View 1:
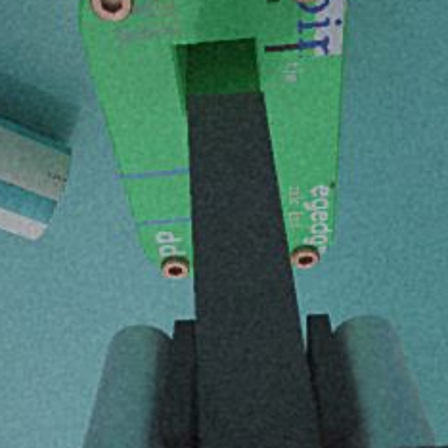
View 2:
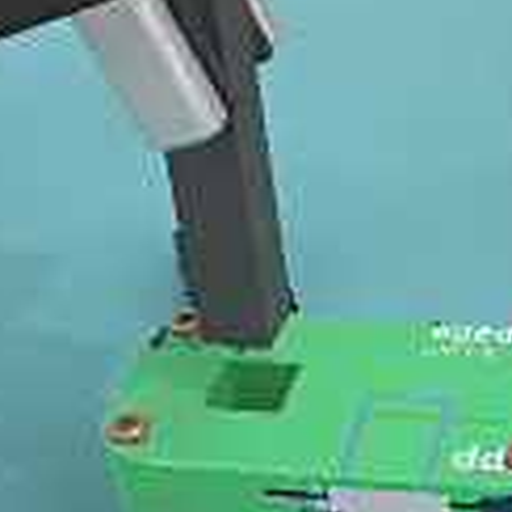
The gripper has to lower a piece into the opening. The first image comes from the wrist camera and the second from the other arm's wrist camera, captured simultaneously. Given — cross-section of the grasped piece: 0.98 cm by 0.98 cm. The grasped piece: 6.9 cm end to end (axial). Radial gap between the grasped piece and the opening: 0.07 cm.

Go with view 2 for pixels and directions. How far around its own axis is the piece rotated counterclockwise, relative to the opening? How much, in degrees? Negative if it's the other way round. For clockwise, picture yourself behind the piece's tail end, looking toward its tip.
-2
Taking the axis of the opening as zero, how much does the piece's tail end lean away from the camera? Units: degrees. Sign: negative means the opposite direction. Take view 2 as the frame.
2
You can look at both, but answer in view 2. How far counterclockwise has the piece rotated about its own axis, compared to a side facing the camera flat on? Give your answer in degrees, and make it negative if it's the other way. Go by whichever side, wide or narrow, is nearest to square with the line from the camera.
-24
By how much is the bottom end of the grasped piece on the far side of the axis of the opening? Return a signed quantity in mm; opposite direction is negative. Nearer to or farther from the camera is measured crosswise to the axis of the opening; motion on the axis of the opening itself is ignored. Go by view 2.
0.3
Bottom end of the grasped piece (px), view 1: (226, 123)
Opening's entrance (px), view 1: (220, 78)
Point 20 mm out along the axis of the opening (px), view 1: (224, 177)
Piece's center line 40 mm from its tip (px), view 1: (254, 400)
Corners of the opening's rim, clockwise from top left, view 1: (174, 47), (257, 39), (261, 106), (185, 113)
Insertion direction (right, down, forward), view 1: [-0.04, -0.76, 0.64]
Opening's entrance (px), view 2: (252, 382)
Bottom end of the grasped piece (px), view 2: (247, 326)
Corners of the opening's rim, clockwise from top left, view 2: (225, 356), (300, 361), (279, 410), (201, 405)
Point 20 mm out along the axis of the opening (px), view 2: (229, 262)
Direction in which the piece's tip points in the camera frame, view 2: [0.02, 0.80, 0.59]
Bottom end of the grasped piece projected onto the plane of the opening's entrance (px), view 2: (257, 380)
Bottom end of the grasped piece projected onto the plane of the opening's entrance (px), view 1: (224, 81)
